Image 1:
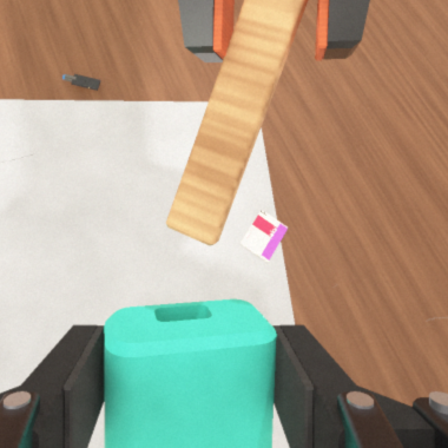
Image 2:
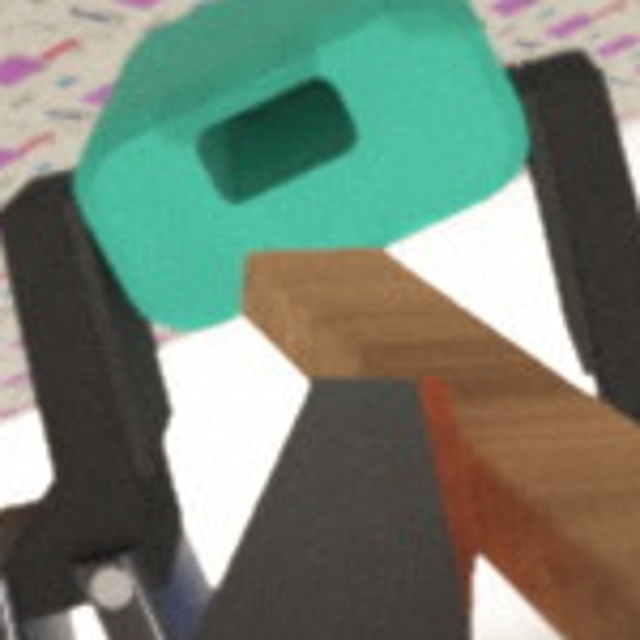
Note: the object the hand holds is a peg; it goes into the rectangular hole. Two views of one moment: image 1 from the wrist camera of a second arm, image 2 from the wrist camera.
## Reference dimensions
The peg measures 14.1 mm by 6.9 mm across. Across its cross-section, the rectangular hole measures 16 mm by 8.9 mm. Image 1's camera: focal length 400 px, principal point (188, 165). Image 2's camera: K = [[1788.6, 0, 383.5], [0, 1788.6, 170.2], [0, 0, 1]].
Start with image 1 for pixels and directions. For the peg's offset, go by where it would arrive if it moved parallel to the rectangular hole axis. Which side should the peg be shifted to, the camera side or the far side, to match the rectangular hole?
The far side, 7.7 mm.

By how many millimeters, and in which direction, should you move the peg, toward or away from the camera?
7.7 mm away from the camera

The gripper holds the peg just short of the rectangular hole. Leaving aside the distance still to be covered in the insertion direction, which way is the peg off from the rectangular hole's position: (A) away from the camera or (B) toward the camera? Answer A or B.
B

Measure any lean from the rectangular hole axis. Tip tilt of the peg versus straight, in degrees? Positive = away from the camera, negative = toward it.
+2°

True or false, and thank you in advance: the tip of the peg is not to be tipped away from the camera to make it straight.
True

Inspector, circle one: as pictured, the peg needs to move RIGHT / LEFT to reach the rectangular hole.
Left

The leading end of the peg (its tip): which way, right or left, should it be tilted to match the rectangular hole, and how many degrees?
Right, 18°
